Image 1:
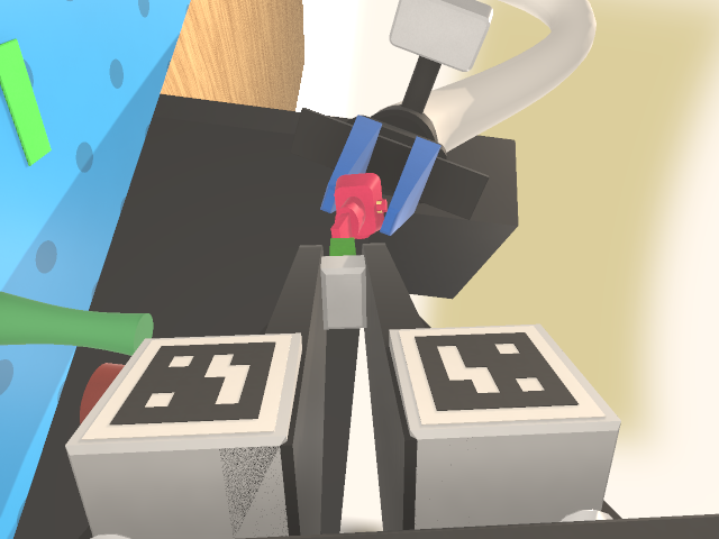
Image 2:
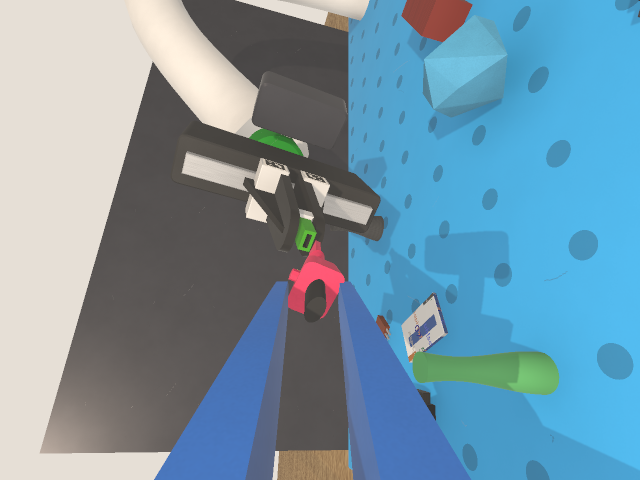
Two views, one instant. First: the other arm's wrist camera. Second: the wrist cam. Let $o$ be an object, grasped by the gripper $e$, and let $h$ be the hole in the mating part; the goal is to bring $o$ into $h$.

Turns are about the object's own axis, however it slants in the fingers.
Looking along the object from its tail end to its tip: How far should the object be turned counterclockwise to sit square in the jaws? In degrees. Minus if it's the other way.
+25
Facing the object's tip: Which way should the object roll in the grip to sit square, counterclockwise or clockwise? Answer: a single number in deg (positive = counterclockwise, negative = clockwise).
-25
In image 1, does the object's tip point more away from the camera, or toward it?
Toward
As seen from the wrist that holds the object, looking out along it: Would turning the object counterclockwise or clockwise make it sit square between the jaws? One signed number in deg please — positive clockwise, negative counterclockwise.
-25
